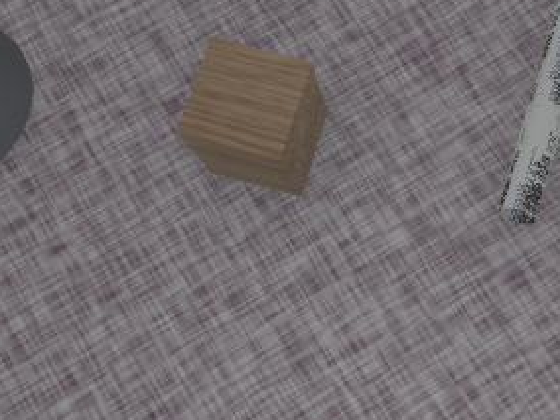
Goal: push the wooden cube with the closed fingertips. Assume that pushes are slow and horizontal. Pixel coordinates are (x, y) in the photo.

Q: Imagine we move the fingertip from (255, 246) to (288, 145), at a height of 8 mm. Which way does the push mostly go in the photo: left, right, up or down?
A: up

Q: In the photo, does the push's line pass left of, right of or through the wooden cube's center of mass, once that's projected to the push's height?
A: Right of it

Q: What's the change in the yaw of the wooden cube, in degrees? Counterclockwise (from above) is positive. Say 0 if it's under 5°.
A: 28
